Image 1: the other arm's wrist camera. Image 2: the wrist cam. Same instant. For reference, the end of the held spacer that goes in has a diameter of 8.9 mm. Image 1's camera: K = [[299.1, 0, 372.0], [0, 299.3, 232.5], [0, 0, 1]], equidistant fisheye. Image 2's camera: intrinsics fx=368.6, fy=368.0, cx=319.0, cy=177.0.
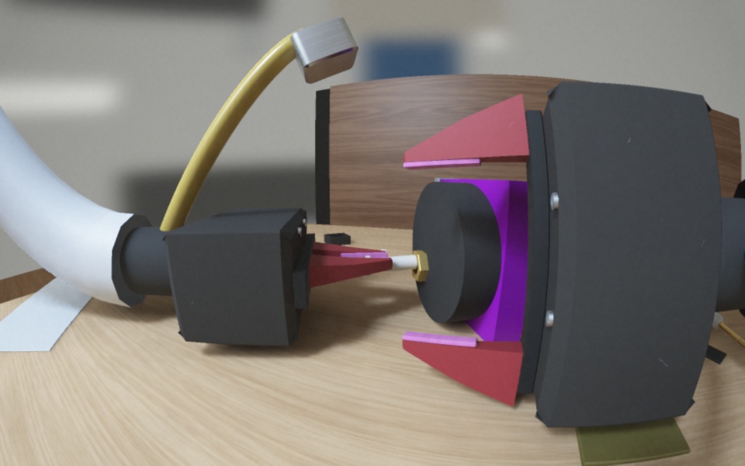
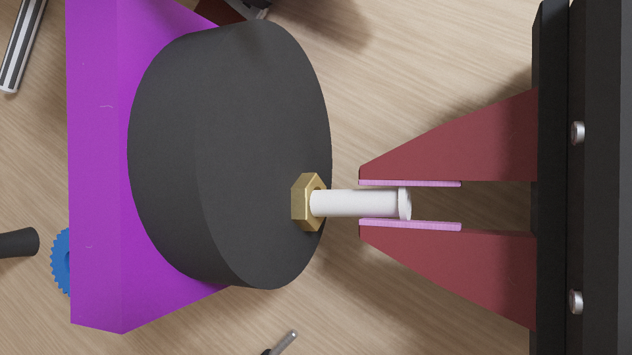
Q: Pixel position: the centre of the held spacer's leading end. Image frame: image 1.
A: [414, 261]
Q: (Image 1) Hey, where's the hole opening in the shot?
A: [415, 266]
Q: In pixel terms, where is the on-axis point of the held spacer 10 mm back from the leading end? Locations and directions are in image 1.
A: [399, 263]
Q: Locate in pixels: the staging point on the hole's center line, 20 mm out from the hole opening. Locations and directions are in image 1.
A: [384, 267]
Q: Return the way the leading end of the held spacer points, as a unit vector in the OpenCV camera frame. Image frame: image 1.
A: [0.98, -0.05, 0.18]
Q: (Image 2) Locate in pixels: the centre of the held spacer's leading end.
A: [315, 203]
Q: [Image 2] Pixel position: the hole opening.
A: [317, 202]
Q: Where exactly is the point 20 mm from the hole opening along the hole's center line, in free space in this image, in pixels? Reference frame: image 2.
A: [374, 203]
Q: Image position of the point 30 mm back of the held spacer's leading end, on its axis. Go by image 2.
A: [405, 202]
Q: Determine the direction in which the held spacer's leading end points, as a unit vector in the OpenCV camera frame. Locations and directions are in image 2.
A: [-0.92, 0.04, 0.38]
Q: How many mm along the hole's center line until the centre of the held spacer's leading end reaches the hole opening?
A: 0.3 mm
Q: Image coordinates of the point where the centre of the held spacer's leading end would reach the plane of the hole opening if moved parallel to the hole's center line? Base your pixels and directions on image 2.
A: [314, 203]
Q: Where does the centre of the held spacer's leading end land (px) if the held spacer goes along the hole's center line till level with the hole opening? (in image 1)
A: [415, 261]
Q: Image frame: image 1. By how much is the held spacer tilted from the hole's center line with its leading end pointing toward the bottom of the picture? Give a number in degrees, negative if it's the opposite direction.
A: -2
